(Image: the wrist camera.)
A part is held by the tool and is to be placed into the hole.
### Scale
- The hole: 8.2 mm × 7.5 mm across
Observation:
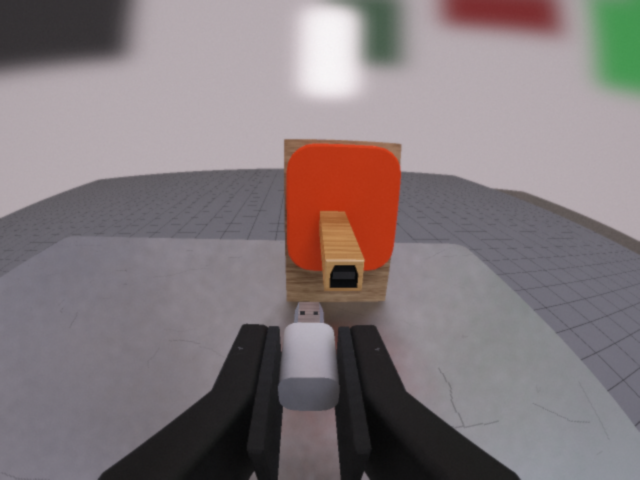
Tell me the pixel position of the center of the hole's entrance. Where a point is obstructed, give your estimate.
[344, 276]
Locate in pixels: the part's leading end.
[309, 312]
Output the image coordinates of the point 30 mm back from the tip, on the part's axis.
[308, 393]
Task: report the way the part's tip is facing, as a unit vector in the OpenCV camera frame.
[-0.03, -0.35, 0.93]
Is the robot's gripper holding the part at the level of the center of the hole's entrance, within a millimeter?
no
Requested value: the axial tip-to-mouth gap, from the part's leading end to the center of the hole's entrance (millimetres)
4 mm
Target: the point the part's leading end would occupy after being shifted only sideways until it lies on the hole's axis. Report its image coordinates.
[345, 284]
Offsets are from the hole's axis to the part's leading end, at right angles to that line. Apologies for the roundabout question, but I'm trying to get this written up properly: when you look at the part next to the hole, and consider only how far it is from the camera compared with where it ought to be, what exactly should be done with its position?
Move it closer to the camera
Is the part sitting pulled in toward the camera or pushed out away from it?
Pushed out away from the camera, 8 mm.
